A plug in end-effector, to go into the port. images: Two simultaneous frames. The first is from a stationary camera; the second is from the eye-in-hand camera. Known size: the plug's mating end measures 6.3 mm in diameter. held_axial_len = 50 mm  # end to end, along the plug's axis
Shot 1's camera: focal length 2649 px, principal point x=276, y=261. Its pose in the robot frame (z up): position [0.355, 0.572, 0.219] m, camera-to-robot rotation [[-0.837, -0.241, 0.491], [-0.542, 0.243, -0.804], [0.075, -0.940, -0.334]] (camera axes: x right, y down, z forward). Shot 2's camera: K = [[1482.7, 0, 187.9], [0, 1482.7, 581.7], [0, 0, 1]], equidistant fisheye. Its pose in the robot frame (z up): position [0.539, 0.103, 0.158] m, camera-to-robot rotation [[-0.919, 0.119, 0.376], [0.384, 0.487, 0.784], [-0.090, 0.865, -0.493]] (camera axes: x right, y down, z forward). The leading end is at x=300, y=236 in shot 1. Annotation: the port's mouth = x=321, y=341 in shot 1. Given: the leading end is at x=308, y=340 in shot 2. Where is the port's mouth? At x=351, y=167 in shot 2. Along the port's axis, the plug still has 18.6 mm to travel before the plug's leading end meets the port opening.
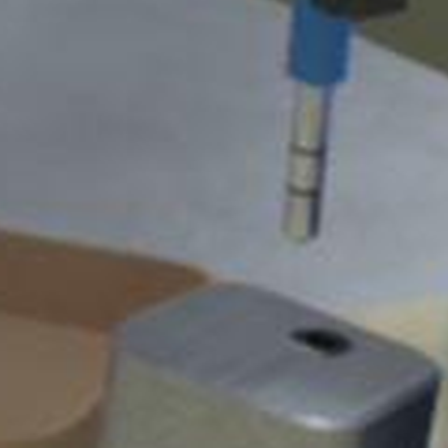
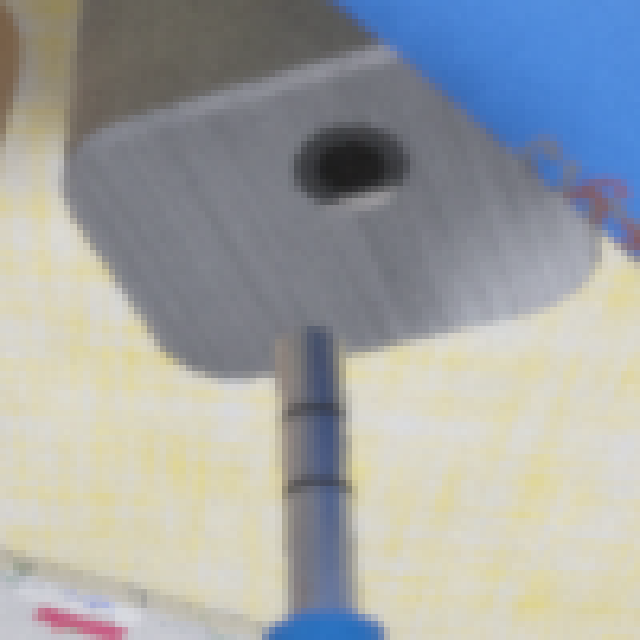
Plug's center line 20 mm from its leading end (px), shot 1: x=310, y=129
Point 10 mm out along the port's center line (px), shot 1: x=329, y=289
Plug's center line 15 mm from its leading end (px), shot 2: x=316, y=479
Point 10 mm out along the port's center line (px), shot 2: x=357, y=239
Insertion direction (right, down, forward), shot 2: [0.01, -0.85, 0.52]
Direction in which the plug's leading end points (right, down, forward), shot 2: [0.00, -0.89, 0.45]
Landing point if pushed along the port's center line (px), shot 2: x=301, y=200
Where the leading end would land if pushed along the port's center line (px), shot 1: x=284, y=334

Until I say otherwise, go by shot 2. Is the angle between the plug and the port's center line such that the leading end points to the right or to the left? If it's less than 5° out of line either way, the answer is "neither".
neither

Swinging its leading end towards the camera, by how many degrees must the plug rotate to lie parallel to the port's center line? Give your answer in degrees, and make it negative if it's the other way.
-5

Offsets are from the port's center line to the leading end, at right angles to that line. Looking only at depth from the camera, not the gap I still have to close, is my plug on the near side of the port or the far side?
It's on the far side.

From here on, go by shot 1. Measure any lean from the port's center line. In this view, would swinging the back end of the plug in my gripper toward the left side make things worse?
Yes

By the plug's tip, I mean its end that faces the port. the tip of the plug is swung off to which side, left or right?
right

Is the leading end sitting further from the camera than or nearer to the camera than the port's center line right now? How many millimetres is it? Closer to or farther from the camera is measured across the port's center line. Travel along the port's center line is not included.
0.7 mm further

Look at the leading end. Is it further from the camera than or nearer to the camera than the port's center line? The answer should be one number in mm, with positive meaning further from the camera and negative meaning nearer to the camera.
+0.7
